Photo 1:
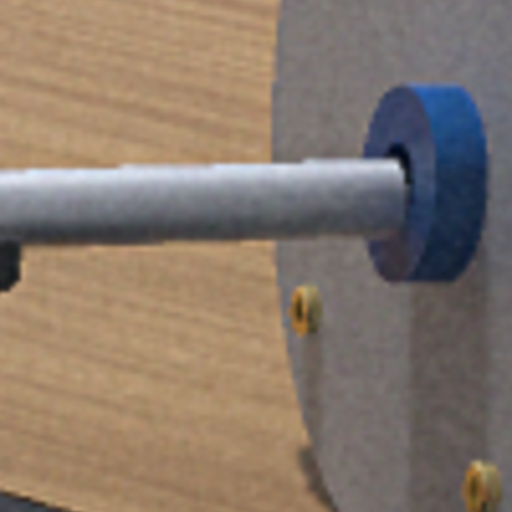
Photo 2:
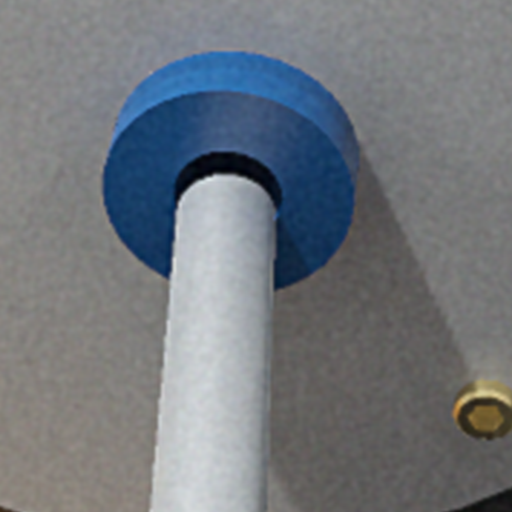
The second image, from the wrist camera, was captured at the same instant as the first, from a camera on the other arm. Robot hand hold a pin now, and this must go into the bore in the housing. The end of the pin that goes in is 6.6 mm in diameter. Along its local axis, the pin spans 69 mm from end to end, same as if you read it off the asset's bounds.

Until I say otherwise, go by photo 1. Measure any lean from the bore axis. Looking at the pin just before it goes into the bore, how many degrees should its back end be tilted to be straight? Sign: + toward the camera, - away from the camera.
-4°
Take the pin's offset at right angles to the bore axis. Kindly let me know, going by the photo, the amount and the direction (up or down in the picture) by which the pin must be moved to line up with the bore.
Up, 1.2 mm
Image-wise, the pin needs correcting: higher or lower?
Higher
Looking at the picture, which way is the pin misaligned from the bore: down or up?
Down
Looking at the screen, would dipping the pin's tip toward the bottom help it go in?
Yes
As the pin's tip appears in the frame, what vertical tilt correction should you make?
Tip tilted down
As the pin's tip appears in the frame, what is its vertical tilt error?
Tip tilted up
